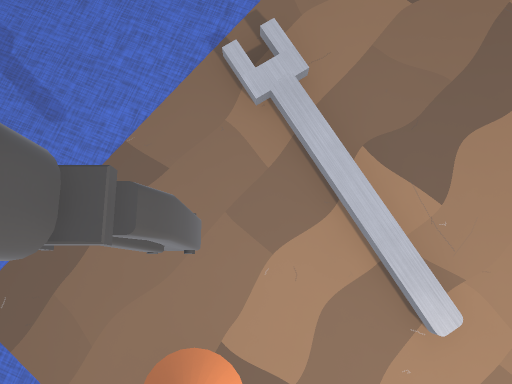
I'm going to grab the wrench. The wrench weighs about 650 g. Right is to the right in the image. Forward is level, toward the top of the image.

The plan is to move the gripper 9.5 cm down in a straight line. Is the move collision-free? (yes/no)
no
